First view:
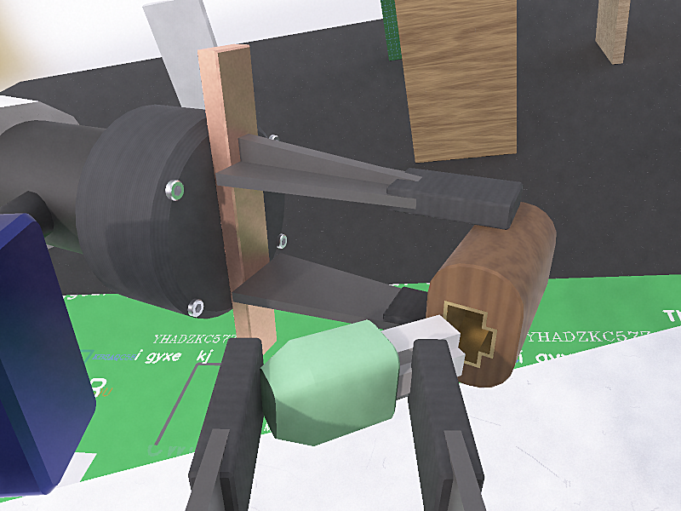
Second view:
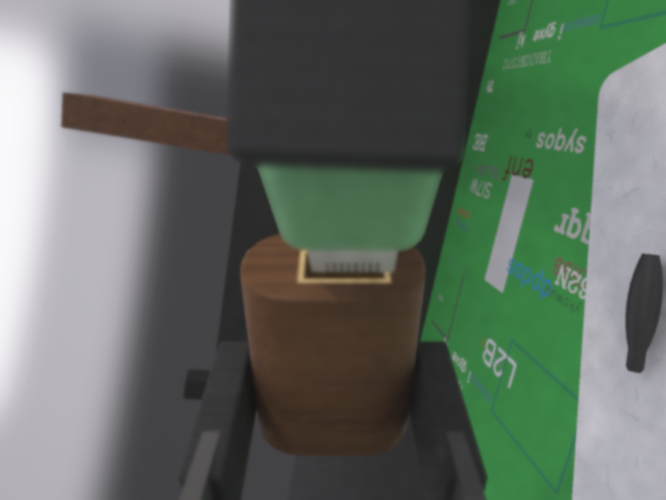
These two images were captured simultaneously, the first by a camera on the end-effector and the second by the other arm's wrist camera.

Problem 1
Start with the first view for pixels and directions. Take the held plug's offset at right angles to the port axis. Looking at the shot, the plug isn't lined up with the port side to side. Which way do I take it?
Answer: Right
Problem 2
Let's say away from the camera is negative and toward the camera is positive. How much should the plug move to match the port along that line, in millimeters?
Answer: +2 mm
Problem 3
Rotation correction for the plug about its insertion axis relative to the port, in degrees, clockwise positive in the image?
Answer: -2
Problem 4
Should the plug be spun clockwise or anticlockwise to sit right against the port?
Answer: anticlockwise
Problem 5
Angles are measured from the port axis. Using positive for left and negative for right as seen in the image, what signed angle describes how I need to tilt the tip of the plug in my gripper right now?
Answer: 33°
